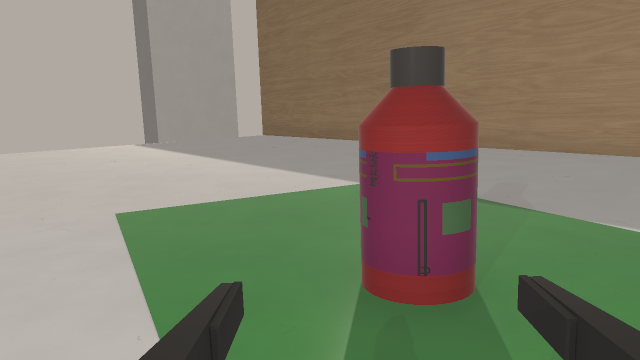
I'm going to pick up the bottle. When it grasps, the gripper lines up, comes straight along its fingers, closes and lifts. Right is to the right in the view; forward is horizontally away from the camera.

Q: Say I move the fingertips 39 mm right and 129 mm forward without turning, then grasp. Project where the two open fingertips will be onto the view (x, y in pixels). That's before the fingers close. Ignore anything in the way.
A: [356, 194] and [487, 191]

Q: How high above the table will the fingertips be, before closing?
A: 52 mm

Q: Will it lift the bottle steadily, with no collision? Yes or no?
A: Yes

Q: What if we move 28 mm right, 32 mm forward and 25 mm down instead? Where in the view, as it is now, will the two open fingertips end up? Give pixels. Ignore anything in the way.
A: [350, 327] and [562, 323]

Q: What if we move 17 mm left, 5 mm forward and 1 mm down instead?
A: [180, 295] and [441, 289]
